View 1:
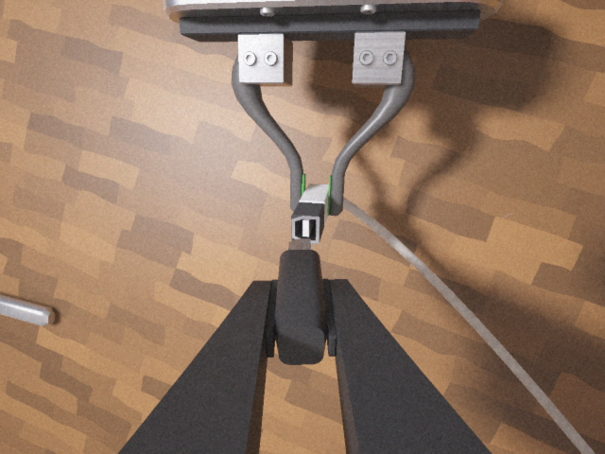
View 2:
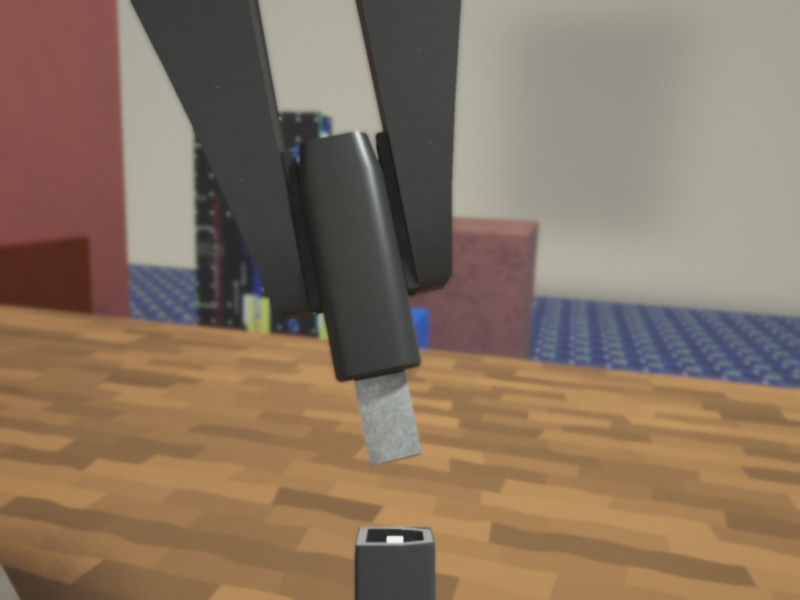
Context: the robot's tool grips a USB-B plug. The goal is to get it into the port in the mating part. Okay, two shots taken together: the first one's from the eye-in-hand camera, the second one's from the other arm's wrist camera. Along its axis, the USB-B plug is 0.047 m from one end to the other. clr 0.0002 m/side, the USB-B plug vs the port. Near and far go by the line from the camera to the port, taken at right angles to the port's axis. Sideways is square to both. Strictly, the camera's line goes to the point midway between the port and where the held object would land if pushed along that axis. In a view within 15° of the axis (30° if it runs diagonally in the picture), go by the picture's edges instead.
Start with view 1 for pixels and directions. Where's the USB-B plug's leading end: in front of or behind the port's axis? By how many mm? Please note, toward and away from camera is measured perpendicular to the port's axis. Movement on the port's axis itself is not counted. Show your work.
View 1: tip at x=299, y=249, port at x=305, y=229
View 2: tip at x=396, y=457, port at x=395, y=535
Let g be the gap along the axis, d the offset away from view 1's camera, and s the offset to the right in view 1
s ≈ 0.8 mm
In view 1 it looks 6.9 mm out along the axis: 0.45 g + 0.89 d - 0.01 s = 6.9
In view 2 it looks 10.5 mm out along the axis: 0.98 g + 0.2 d + 0.07 s = 10.5
Solving: g = 10.1 mm, d = 2.6 mm
So: Behind, 2.6 mm
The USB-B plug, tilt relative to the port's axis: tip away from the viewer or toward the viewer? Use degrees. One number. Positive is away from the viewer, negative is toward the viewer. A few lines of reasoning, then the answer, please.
Tip at x=299, y=249
30 mm back along its center line: x=300, y=301
If it were straight, that would be at x=278, y=301
The difference has a component of 6.9 px toward the viewer
At about 3.01 px/mm, that's 6.9 / 3.01 = 2.3 mm
Its rear end leans asin(2.3 / 30) = 4° that way, so its tip points away from the viewer
So: 4
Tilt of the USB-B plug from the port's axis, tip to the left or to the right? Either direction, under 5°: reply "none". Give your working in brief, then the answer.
Tip at x=299, y=249
30 mm back along its center line: x=300, y=301
If it were straight, that would be at x=278, y=301
The difference has a component of 20.5 px to the right
At about 3.76 px/mm, that's 20.5 / 3.76 = 5.5 mm
Its rear end leans asin(5.5 / 30) = 11° that way, so its tip points to the left
So: Left
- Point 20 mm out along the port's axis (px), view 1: x=294, y=256
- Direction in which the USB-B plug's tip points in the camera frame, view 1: [-0.01, -0.41, 0.91]
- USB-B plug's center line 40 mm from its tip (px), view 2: x=343, y=190
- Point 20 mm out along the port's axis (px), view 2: x=395, y=388
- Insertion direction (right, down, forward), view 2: [0.00, 0.99, -0.12]
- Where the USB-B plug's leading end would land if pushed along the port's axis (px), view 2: x=396, y=531
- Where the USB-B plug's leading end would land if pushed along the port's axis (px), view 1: x=305, y=236
